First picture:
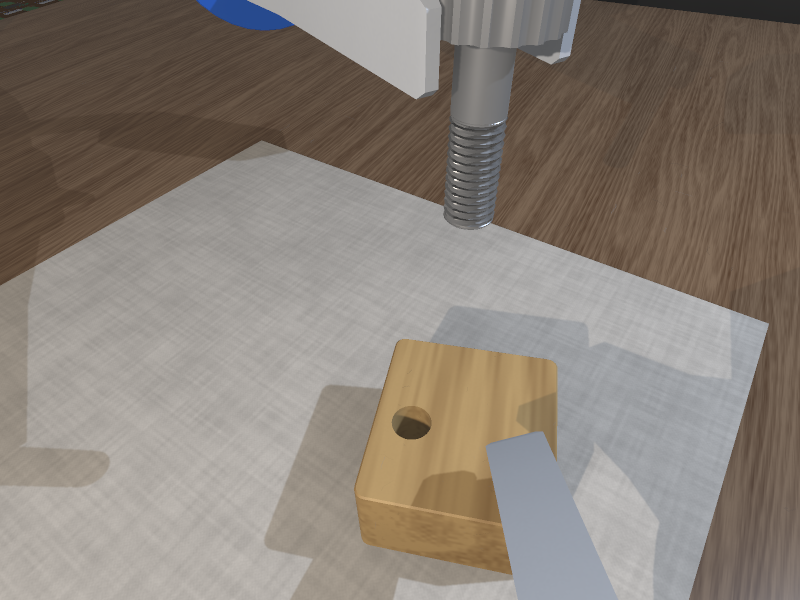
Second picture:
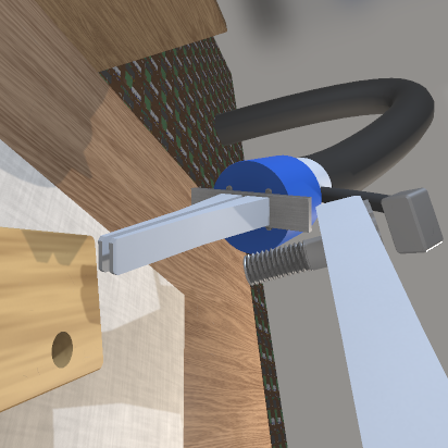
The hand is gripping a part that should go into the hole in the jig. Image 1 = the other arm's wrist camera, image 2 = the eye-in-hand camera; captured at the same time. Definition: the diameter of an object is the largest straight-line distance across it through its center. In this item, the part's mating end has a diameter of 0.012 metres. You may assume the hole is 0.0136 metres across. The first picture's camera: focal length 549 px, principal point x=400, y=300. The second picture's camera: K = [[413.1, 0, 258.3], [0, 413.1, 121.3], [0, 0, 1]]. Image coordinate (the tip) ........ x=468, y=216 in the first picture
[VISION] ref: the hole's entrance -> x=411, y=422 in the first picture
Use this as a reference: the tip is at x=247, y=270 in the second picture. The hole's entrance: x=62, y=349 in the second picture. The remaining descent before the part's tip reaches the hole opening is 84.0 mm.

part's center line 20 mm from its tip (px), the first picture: x=476, y=135
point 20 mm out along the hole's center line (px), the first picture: x=411, y=385
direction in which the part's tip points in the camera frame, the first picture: [0.00, 0.75, 0.66]
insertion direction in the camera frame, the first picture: [0.02, 0.73, 0.69]
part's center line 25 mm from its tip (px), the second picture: x=308, y=255
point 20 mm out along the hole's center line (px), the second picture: x=106, y=339
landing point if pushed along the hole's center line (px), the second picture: x=57, y=315
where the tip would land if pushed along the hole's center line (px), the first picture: x=451, y=422
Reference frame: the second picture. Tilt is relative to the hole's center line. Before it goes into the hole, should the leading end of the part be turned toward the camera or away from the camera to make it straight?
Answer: toward
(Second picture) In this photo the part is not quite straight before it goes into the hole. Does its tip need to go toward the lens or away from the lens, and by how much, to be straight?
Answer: Toward the lens, 2.1°
